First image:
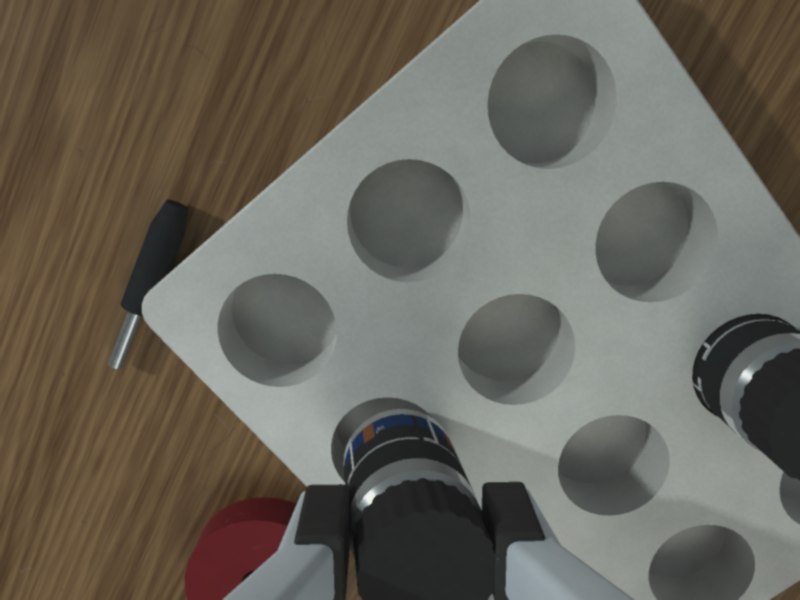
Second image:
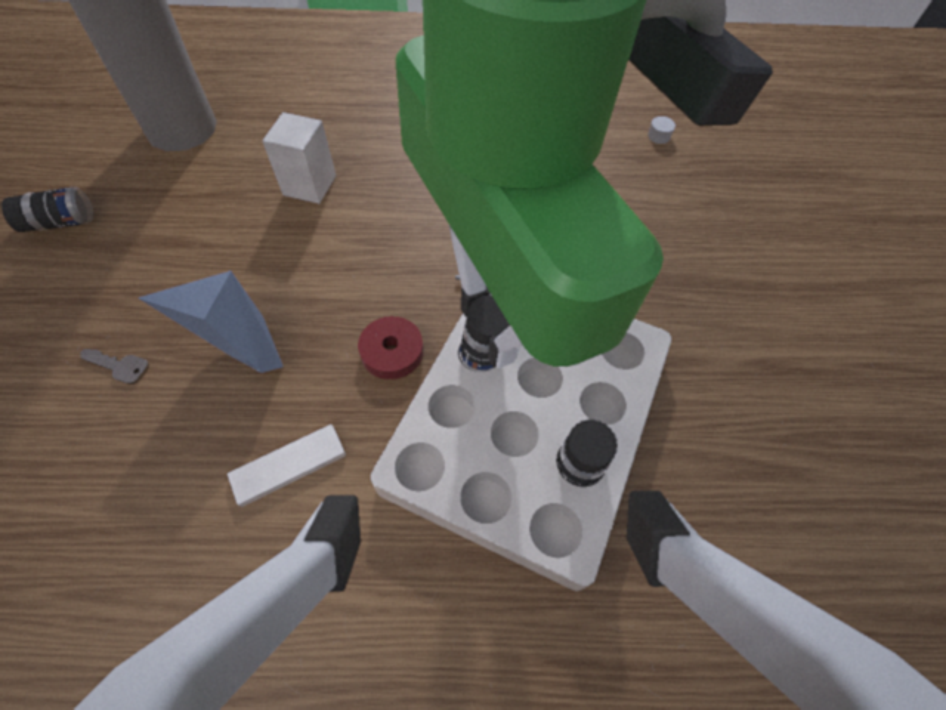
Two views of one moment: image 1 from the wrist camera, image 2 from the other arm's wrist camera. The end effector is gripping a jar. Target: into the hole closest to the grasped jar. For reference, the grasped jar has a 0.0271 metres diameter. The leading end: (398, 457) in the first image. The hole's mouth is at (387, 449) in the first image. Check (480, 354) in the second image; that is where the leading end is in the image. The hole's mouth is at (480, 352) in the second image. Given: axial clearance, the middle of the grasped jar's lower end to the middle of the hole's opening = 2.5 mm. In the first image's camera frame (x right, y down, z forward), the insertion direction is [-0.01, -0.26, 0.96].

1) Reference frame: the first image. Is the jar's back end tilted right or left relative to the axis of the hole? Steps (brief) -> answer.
Leading end at (398, 457)
30 mm back along its center line: (414, 521)
If it were straight, that would be at (400, 528)
The difference has a component of 13.7 px right
At about 4.86 px/mm, that's 13.7 / 4.86 = 2.8 mm
Its back end leans asin(2.8 / 30) = 5° that way, so its leading end points left
Answer: right

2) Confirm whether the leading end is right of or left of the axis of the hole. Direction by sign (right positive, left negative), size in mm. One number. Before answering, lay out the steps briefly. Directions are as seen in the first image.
Leading end at (398, 457), hole at (387, 449)
Gap along the axis ≈ 2.5 mm
Pushed straight in, it lands at (397, 452)
Its miss has a component of 10.4 px right
Scale that way ≈ 3.98 px/mm
Offset = 10.4 / 3.98 = 2.6 mm
Answer: 2.6

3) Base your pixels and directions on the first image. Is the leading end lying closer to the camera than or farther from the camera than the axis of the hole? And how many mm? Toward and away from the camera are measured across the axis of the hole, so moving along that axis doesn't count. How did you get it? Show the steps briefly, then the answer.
The first image: leading end at (398, 457), hole at (387, 449)
The second image: leading end at (480, 354), hole at (480, 352)
Let g be the gap along the axis, d the offset away from the first image's camera, and s the offset to the right in the first image
s ≈ 2.6 mm
In the first image it looks 1.9 mm out along the axis: 0.47 g + 0.88 d - 0.01 s = 1.9
In the second image it looks -1.1 mm out along the axis: 0.5 g - 0.43 d - 0.75 s = -1.1
Solving: g = 2.5 mm, d = 0.9 mm
Answer: farther, 0.9 mm

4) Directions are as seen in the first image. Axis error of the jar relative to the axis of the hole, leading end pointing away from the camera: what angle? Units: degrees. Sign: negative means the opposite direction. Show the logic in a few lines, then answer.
If it were straight, the jar would be seen about 28° from end-on
It's seen about 26° from end-on
Its back end leans 28 - 26 = 2° closer to the camera, so its leading end points farther from the camera
Answer: 2
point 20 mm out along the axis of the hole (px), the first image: (387, 492)
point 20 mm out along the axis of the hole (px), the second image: (480, 335)
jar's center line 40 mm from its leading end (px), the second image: (489, 322)
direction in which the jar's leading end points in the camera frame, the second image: [-0.11, 0.45, 0.89]
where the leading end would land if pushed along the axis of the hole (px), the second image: (480, 356)

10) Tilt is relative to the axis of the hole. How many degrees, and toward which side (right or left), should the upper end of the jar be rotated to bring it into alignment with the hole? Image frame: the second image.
5° to the left

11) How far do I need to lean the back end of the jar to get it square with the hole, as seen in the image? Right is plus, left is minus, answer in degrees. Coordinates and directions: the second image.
-5°
